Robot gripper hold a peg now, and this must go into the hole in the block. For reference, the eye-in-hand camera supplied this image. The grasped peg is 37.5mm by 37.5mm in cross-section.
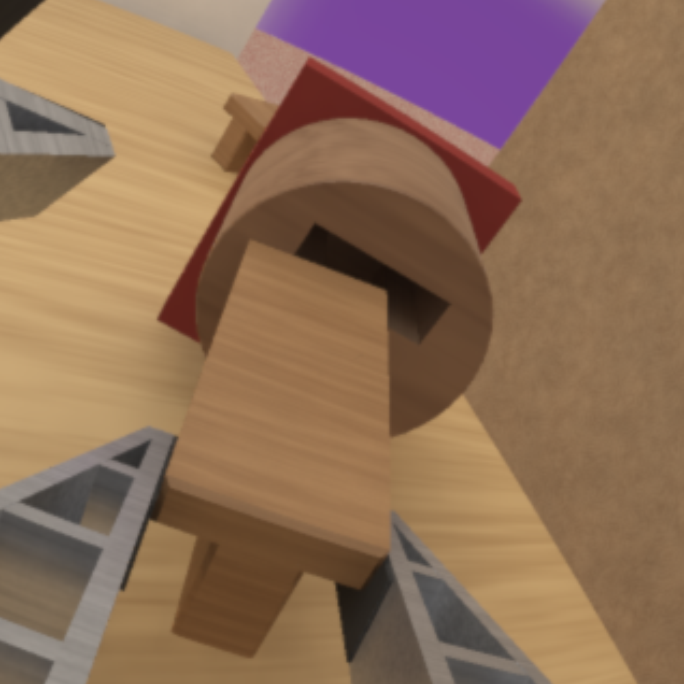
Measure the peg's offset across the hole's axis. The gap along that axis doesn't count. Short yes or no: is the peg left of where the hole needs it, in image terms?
Yes
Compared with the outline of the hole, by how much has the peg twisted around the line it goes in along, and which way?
Anticlockwise, 10.0°.
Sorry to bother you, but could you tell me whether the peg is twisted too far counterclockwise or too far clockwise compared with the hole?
Counterclockwise
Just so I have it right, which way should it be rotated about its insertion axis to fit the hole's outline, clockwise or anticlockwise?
Clockwise
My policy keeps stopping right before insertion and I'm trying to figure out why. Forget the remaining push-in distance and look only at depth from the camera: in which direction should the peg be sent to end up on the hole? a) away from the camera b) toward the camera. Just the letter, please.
b
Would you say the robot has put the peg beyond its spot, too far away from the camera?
Yes
